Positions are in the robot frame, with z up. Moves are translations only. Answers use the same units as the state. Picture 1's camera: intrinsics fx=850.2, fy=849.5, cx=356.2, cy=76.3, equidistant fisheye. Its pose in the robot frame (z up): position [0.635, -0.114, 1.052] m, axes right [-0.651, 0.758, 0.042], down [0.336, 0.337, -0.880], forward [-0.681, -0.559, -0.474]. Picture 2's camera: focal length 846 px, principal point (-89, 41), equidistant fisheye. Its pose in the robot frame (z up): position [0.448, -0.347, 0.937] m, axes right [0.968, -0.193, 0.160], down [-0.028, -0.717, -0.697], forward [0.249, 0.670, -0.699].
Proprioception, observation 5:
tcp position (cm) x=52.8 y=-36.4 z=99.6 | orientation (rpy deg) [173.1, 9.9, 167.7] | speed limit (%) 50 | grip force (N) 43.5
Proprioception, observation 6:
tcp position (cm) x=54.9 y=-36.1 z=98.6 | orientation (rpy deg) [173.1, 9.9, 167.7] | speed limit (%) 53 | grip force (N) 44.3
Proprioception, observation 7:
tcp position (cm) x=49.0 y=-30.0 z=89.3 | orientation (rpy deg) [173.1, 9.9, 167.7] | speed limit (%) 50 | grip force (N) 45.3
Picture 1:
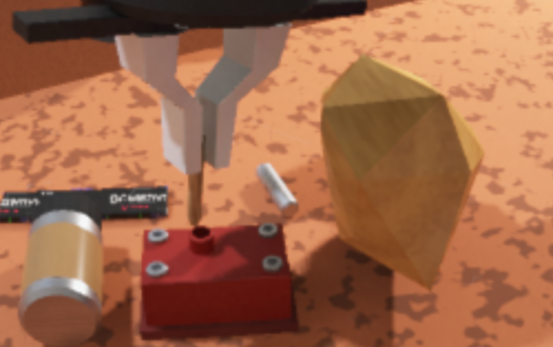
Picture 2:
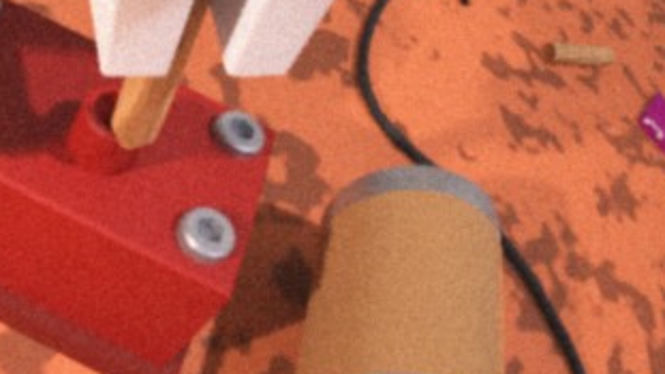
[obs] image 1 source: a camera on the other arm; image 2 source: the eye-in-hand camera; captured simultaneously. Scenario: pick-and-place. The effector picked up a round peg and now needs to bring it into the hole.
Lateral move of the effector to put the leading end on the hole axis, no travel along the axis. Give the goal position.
x=49.1 y=-29.6 z=89.3
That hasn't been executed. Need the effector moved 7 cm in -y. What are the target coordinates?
x=49.0 y=-37.0 z=89.3
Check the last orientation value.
[173.1, 9.9, 167.7]
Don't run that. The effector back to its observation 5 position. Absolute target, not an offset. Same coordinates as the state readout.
x=52.8 y=-36.4 z=99.6
